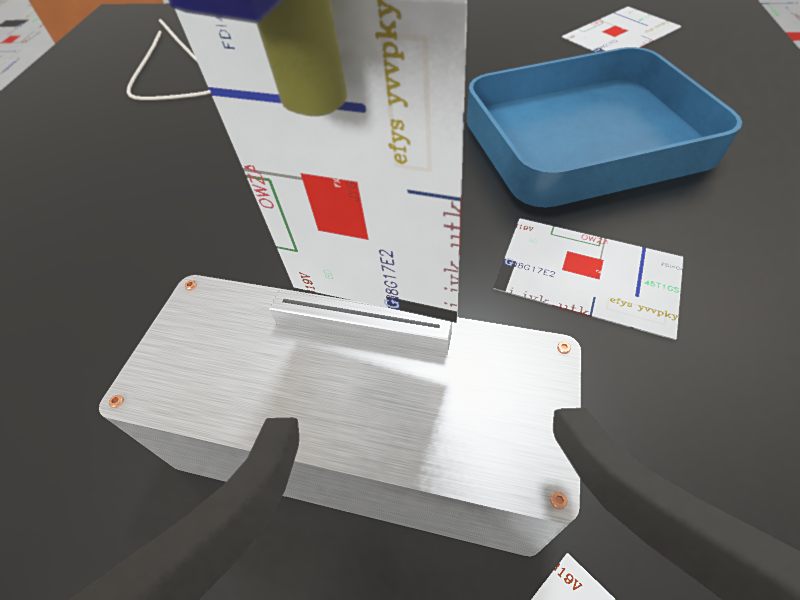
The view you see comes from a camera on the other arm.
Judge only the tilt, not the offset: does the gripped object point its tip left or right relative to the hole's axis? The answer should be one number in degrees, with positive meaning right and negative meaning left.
+1.8
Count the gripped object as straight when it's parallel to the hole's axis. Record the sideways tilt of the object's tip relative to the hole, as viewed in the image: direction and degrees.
Right, 1.8°
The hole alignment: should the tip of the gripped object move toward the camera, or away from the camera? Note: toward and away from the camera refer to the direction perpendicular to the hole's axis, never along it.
Away
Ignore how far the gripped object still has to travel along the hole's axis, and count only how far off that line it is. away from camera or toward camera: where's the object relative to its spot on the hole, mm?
toward camera, 4.7 mm
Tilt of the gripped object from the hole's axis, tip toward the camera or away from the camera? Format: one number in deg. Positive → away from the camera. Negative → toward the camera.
+0.2
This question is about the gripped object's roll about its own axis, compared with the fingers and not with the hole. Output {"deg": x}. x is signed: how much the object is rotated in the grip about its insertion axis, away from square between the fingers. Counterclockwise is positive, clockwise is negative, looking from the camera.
{"deg": 5.0}
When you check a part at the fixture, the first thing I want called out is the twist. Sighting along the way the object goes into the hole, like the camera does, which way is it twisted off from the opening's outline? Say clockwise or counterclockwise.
clockwise
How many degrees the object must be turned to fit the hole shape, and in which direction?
4.8° counterclockwise
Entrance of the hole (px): [359, 313]
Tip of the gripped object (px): [372, 303]
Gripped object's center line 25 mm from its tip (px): [360, 248]
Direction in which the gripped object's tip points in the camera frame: [0.08, 0.59, 0.80]
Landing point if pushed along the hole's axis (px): [375, 321]
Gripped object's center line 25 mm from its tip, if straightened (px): [362, 248]
